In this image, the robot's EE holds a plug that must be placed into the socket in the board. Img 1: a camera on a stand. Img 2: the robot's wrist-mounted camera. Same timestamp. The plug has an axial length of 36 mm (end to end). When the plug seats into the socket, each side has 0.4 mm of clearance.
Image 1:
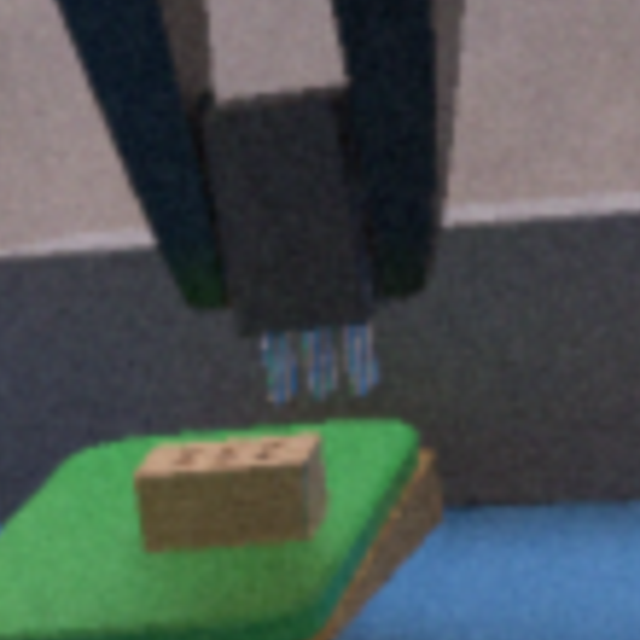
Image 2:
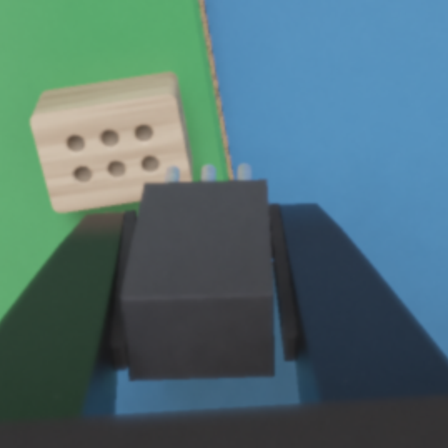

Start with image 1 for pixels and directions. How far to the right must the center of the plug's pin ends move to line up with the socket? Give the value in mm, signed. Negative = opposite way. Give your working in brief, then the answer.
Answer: Tip at (325, 392), socket at (228, 454)
Gap along the axis ≈ 7.5 mm
Pushed straight in, it lands at (332, 452)
Its miss has a component of 103.5 px to the right
Scale that way ≈ 8.09 px/mm
Offset = 103.5 / 8.09 = 12.8 mm
=> -12.8

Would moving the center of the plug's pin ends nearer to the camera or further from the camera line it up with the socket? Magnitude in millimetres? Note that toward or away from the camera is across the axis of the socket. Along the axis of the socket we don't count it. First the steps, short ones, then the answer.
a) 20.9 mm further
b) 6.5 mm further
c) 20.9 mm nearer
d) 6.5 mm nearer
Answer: Image 1: tip at (325, 392), socket at (228, 454)
Image 2: tip at (209, 186), socket at (113, 154)
Let g be the gap along the axis, d the offset away from image 1's camera, and s the offset to the right in image 1
s ≈ 12.8 mm
In image 1 it looks 6.0 mm out along the axis: 0.98 g + 0.2 d = 6.0
In image 2 it looks 1.8 mm out along the axis: 0.42 g - 0.76 d - 0.49 s = 1.8
Solving: g = 7.4 mm, d = -6.5 mm
=> b

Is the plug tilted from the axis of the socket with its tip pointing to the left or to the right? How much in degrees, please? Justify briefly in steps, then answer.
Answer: Tip at (325, 392)
30 mm back along its center line: (286, 147)
If it were straight, that would be at (297, 146)
The difference has a component of 11.3 px to the left
At about 8.36 px/mm, that's 11.3 / 8.36 = 1.4 mm
Its tail end leans asin(1.4 / 30) = 3° that way, so its tip points to the right
=> right, 3°

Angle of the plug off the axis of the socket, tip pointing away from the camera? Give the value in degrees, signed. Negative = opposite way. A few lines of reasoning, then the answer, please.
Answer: If it were straight, the plug would be seen about 79° from end-on
It's seen about 79° from end-on
Its tail end leans 79 - 79 = 0°
=> 0

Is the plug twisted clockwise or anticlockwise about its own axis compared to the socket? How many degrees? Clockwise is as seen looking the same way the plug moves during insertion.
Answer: clockwise, 7°

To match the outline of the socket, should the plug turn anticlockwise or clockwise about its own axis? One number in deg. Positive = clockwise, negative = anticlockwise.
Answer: -7
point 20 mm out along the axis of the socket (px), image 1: (208, 294)
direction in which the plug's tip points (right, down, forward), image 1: [0.16, 0.93, 0.33]
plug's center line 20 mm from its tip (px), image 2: (204, 261)
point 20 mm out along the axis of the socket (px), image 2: (100, 218)
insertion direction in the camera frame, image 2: [-0.06, -0.41, 0.91]
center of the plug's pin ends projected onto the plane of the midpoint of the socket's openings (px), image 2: (209, 164)
